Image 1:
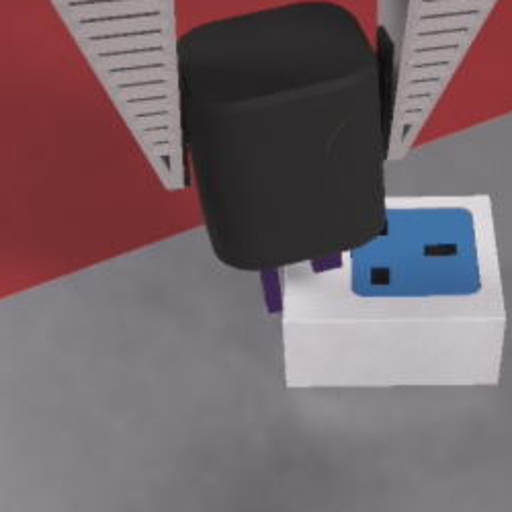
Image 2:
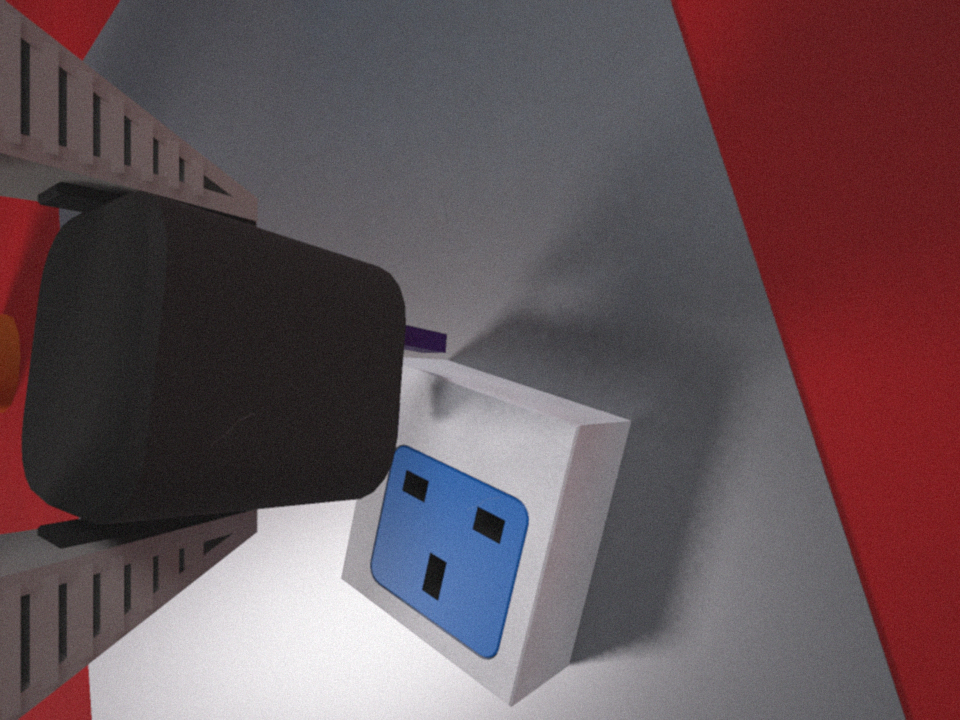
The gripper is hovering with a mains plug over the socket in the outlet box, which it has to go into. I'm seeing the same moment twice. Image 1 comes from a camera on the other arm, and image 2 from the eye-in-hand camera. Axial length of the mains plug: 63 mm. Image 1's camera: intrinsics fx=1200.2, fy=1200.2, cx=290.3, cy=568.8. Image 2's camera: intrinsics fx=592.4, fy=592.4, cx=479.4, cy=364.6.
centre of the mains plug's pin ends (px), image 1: [299, 273]
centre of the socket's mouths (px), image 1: [413, 250]
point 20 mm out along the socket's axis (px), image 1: [416, 188]
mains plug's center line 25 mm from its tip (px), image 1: [289, 193]
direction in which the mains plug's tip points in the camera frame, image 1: [0.11, 0.62, 0.77]
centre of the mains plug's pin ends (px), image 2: [396, 387]
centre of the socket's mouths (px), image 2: [441, 544]
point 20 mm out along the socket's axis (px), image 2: [372, 565]
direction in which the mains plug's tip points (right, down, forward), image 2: [0.60, 0.10, 0.79]
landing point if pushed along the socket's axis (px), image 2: [415, 387]
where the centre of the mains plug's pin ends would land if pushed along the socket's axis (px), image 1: [300, 291]
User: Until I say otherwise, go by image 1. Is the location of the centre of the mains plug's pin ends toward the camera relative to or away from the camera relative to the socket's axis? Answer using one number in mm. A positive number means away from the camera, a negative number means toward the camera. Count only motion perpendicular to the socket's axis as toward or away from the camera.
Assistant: -17.6
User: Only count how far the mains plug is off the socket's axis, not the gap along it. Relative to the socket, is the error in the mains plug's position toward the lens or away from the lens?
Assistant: Toward the lens
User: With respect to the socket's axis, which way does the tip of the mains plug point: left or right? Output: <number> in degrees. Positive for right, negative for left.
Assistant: +4
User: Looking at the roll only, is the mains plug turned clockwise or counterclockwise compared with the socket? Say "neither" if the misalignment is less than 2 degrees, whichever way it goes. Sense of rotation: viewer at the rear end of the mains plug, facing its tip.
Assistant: counterclockwise
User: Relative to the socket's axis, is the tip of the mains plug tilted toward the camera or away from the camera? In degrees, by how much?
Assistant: 0 degrees
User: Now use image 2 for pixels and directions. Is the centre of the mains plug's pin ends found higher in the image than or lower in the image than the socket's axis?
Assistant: higher
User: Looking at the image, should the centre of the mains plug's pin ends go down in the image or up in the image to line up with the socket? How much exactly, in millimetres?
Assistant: down, 35.7 mm
